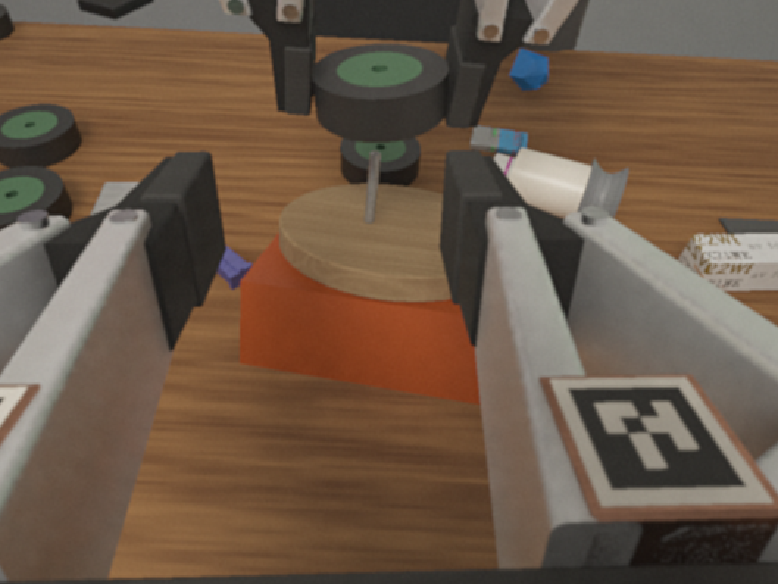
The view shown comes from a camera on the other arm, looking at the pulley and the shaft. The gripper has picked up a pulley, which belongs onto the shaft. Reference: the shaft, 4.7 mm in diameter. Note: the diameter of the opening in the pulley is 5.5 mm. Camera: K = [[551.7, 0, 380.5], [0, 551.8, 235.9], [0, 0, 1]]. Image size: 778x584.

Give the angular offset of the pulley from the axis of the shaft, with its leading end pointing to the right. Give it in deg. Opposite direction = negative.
7
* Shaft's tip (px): (375, 152)
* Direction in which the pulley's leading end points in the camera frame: [0.04, 0.77, 0.64]
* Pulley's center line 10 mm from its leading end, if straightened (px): (384, 81)
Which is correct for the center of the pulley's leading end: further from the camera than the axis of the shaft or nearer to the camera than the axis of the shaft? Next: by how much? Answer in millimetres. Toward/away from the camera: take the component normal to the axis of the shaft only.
30.6 mm nearer
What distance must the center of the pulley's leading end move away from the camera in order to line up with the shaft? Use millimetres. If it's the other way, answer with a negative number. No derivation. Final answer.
30.6
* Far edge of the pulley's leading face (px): (381, 83)
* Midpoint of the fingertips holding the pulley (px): (378, 100)
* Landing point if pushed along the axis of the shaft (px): (375, 175)
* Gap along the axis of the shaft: 23.3 mm
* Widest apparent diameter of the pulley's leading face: 130 px
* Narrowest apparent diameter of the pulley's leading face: 60 px
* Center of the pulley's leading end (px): (381, 111)
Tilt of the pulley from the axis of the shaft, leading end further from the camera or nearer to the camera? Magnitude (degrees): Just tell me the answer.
15° further
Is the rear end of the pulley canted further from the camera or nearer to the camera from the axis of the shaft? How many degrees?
15° nearer
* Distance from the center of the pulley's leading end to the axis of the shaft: 30.6 mm
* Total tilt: 17°
